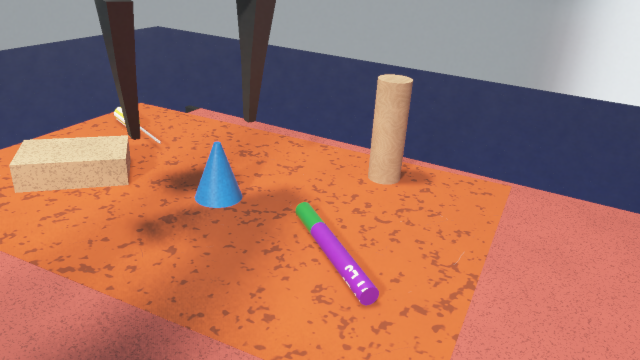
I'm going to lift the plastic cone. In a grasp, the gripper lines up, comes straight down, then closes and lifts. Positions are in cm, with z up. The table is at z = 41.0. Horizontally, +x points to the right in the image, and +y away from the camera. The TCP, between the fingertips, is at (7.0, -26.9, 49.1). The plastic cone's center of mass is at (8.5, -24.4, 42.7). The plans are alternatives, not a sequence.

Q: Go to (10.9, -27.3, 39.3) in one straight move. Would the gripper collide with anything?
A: Yes

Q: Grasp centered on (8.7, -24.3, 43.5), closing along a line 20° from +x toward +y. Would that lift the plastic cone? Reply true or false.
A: true

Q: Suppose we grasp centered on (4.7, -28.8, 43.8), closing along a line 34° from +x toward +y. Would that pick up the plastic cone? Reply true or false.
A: false

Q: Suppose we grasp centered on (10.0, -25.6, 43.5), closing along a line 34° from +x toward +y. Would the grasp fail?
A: Yes

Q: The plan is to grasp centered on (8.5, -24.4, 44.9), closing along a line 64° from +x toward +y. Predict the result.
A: It's held firmly, and lifts cleanly.

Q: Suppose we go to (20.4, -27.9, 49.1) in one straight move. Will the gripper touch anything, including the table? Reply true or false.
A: false

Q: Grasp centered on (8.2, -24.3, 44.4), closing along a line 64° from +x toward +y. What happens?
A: It's held firmly, and lifts cleanly.

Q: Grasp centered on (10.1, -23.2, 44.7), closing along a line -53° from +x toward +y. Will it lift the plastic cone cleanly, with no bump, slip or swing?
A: No

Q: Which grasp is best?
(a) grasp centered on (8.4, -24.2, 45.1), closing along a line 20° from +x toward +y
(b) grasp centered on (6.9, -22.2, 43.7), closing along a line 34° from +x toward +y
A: (a)

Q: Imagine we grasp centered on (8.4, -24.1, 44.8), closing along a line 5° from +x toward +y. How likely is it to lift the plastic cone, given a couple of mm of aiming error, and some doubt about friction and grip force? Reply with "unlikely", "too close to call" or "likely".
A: likely
